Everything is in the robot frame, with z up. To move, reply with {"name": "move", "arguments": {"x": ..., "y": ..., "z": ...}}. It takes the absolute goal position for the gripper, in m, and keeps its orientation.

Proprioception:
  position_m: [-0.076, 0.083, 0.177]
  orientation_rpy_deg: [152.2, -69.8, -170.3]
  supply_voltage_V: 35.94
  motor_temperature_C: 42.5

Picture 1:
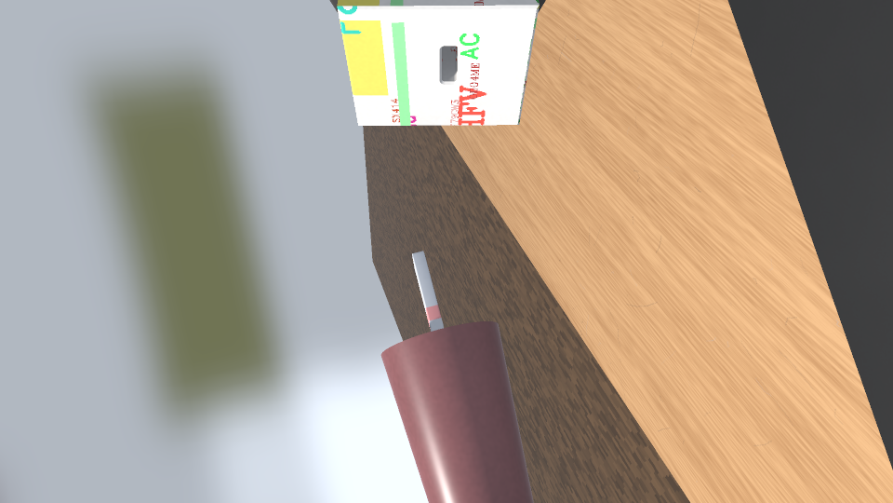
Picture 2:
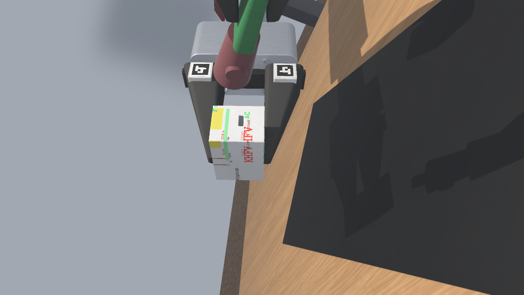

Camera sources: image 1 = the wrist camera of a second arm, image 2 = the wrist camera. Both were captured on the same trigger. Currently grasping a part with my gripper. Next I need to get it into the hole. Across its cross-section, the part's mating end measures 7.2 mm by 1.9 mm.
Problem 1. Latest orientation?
[152.2, -69.8, -170.3]
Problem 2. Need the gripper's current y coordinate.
0.083
